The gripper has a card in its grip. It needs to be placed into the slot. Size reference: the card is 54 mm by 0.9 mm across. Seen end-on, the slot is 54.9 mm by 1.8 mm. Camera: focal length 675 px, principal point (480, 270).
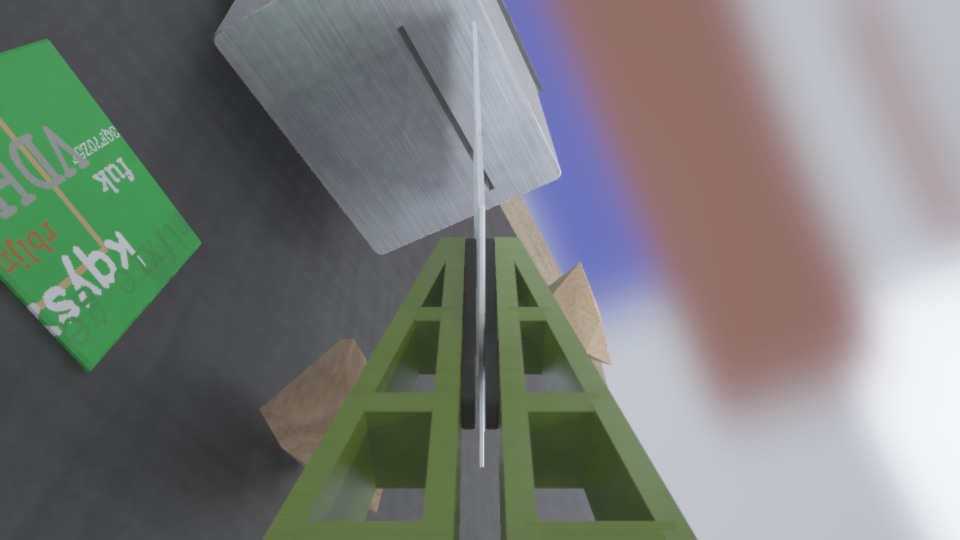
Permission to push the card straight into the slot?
Not yet. Swing the card's tail end 2.7° to the right and 4.9° away from the viewer, pivoting on its tip. Roll it 25.8° anticlockwise, as seen from its tail end. Move the card 6.3 mm to the left and 2.2 mm away from the viewer. Then push it straight in.
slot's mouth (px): (450, 115)
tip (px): (475, 127)
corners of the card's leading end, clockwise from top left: (472, 26), (476, 26), (477, 212), (473, 212)
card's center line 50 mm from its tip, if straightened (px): (491, 247)
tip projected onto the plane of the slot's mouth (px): (472, 106)
